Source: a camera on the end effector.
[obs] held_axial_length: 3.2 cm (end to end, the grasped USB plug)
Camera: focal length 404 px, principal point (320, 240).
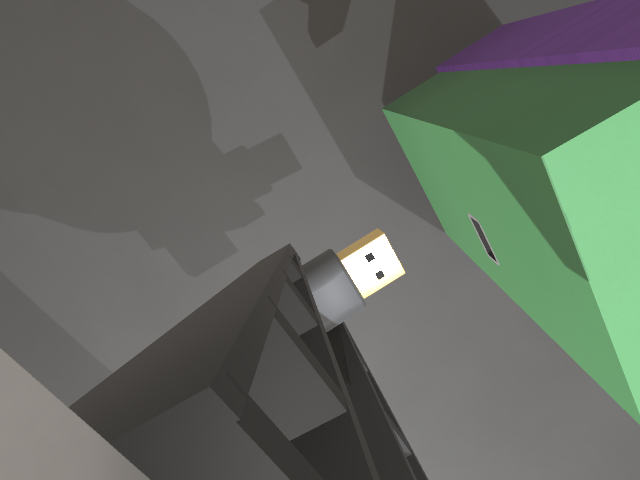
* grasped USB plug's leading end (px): (392, 250)
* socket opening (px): (483, 239)
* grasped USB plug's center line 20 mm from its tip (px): (320, 294)
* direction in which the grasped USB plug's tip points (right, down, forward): [0.85, -0.53, 0.01]
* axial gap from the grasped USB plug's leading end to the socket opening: 21 mm
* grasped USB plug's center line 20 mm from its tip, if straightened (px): (320, 291)
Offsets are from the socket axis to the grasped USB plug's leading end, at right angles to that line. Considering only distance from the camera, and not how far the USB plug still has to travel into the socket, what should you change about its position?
Move it farther from the camera
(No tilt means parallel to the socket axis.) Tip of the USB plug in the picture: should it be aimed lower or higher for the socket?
lower
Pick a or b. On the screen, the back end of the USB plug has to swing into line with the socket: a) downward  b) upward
b
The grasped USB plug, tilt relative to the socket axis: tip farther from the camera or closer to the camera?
farther
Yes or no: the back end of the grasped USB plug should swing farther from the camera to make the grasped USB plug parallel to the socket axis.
yes
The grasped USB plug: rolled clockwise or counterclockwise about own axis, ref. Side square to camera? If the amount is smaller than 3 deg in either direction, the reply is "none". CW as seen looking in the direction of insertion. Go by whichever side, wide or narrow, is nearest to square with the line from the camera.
clockwise
